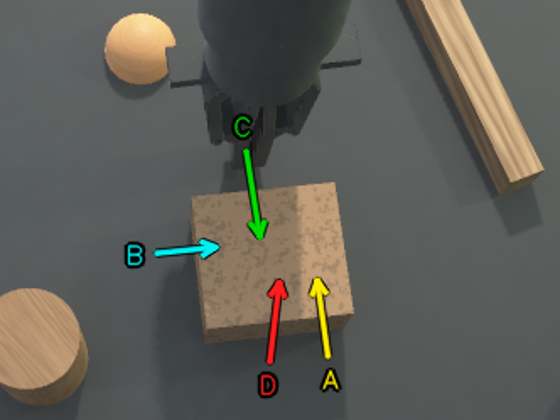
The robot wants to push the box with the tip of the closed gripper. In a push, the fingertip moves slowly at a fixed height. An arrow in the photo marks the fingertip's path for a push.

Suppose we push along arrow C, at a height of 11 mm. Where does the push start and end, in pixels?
From [246, 151] to [259, 236]

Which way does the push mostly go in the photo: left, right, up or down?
down

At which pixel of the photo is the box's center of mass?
[268, 264]

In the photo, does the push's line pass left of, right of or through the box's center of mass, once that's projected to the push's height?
Through it

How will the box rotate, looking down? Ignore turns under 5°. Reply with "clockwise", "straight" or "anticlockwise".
straight
